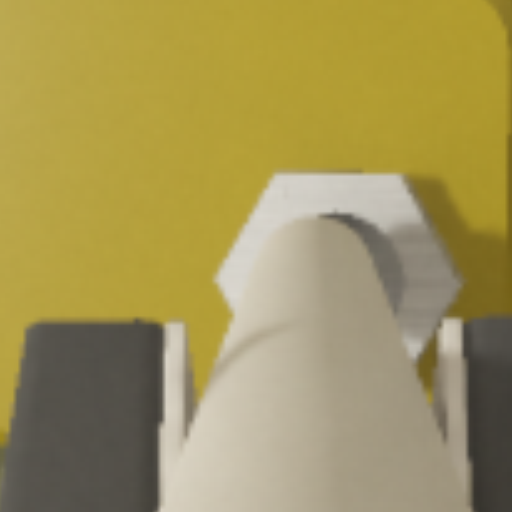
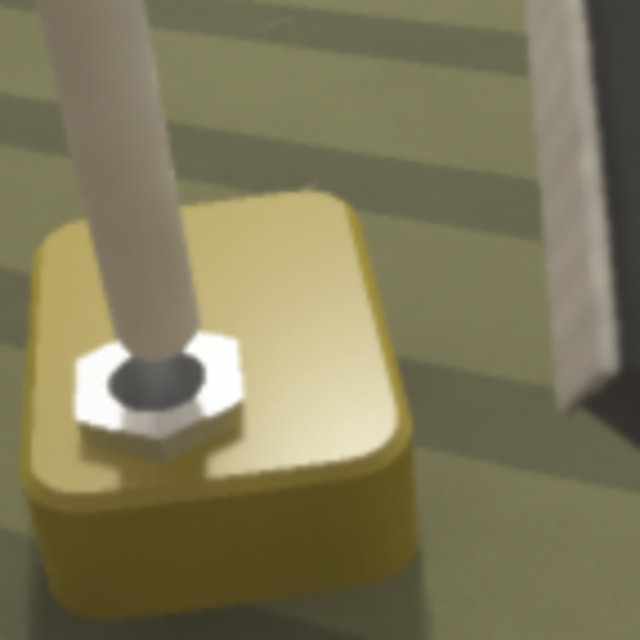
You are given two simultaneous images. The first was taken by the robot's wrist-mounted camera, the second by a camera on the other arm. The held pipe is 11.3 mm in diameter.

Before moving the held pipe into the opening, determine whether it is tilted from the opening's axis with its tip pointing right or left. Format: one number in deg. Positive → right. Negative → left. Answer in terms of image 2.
1

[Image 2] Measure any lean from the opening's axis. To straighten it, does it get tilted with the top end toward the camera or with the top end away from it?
Top away

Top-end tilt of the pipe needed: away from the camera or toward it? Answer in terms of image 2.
The top end needs tilting 13° away from the camera.

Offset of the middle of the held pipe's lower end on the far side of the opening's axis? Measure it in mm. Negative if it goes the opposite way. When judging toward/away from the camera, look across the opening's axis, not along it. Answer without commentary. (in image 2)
0.3
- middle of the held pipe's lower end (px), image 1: (313, 276)
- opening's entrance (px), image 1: (335, 282)
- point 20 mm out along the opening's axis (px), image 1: (288, 300)
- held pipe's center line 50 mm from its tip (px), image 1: (314, 345)
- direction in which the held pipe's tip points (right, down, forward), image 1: [-0.03, -0.16, 0.99]
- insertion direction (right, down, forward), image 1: [0.19, -0.15, 0.97]
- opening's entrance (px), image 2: (157, 379)
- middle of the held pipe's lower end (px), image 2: (157, 326)
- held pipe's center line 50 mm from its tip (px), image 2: (94, 24)
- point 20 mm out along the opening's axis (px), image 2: (134, 255)
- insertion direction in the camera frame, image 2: [0.10, 0.90, 0.42]
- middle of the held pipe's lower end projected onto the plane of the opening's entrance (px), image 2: (166, 376)
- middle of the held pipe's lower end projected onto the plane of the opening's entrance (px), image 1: (331, 269)
